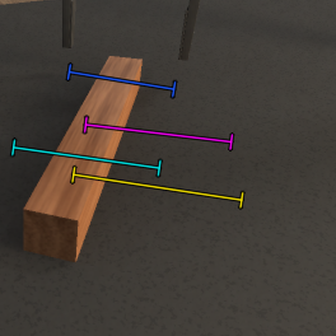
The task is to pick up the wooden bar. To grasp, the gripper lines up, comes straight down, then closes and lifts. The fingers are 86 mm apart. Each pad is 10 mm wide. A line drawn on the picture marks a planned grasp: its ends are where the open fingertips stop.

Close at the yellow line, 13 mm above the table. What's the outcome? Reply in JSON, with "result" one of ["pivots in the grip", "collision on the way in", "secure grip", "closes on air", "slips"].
{"result": "collision on the way in"}
